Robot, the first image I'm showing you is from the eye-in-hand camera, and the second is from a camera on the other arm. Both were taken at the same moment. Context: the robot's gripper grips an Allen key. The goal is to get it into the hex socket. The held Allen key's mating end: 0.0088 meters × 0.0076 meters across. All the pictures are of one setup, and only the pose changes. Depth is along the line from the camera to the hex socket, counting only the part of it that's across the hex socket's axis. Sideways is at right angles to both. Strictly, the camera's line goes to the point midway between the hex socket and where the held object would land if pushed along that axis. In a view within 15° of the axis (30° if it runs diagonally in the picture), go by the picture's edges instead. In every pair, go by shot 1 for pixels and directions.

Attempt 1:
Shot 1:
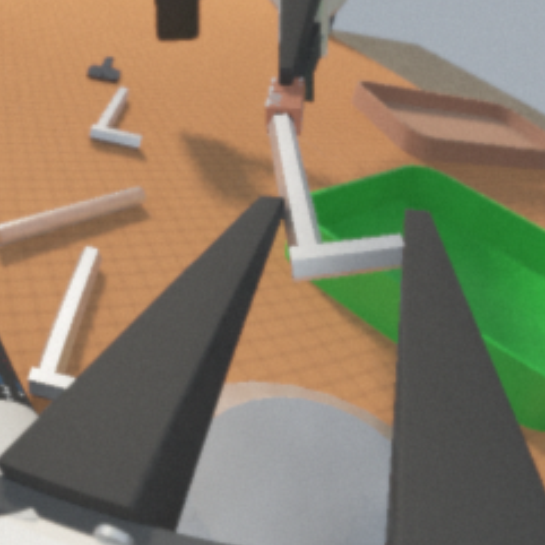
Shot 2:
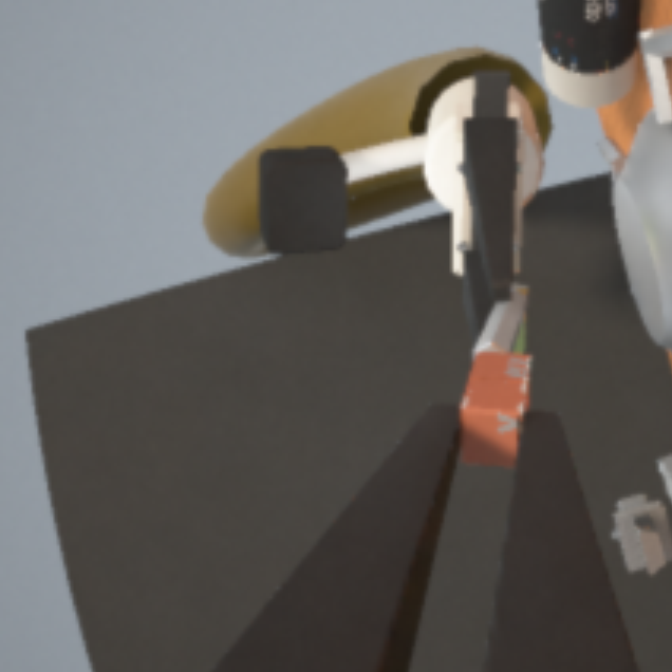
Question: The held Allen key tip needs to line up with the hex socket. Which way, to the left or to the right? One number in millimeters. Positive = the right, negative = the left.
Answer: 0.7
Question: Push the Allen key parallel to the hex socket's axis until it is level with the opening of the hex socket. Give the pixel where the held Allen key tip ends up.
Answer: (282, 112)

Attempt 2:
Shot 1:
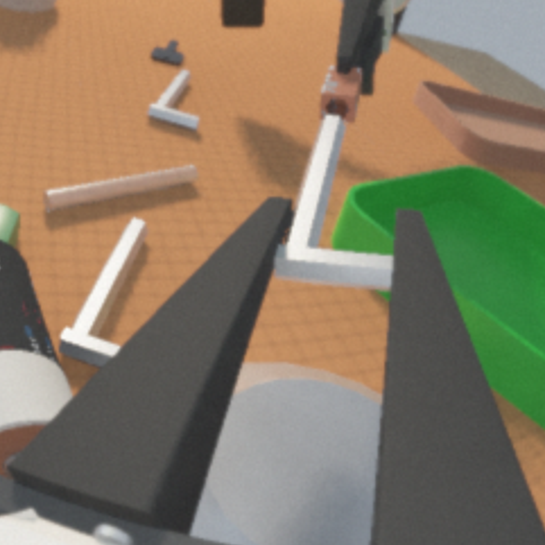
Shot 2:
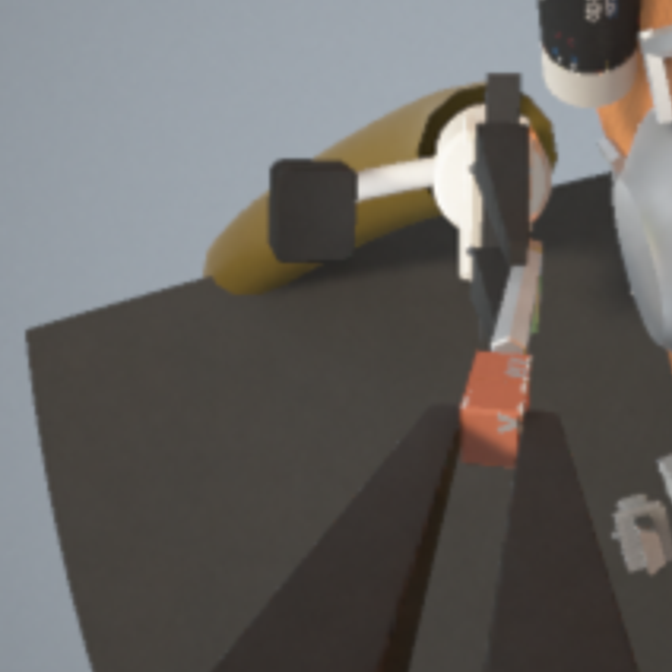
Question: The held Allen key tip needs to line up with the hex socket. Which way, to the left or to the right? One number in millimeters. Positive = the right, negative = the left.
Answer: 0.0
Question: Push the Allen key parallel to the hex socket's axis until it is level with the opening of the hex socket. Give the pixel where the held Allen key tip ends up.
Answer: (337, 108)

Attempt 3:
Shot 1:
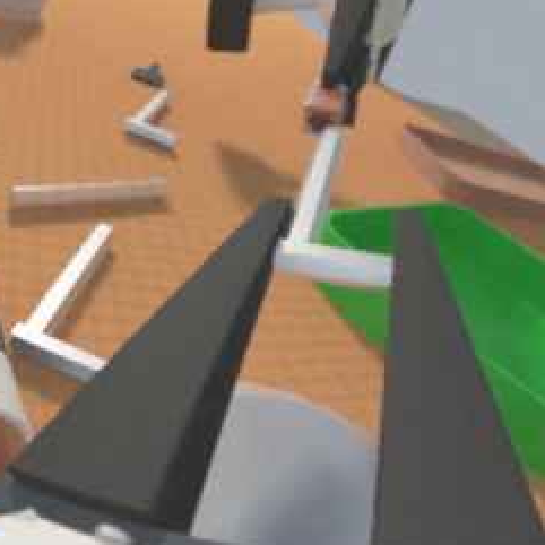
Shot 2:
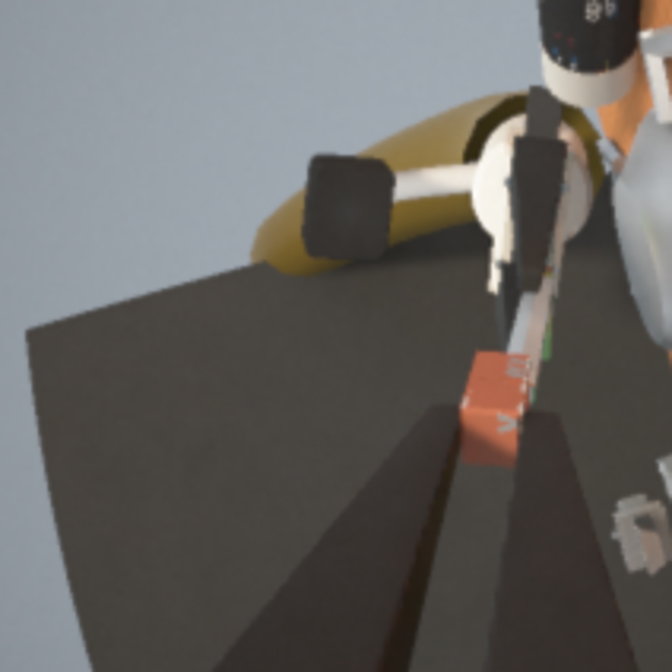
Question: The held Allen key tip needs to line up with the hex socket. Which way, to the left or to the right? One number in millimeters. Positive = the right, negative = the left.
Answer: -5.3
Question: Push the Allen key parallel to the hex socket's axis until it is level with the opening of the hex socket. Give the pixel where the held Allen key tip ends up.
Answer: (333, 131)

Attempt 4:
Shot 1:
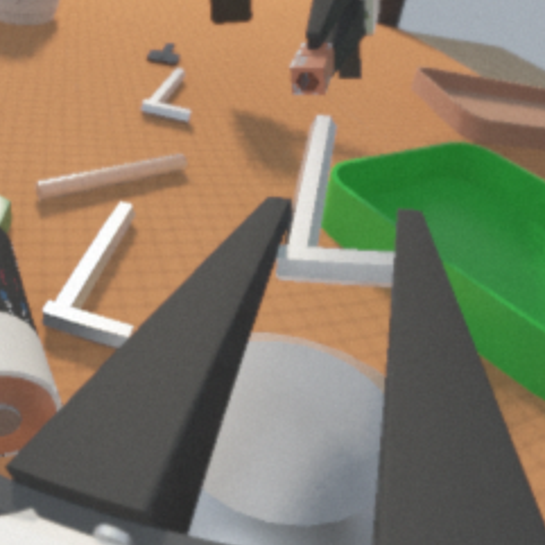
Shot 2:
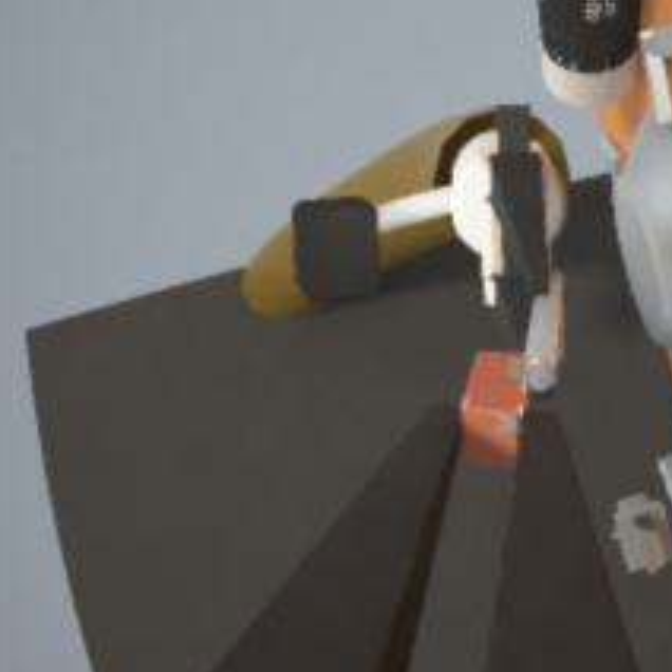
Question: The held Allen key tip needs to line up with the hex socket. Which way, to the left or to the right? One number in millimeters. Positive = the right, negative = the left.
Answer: -10.5
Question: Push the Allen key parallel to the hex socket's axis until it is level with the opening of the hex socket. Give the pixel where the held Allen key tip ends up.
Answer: (331, 98)
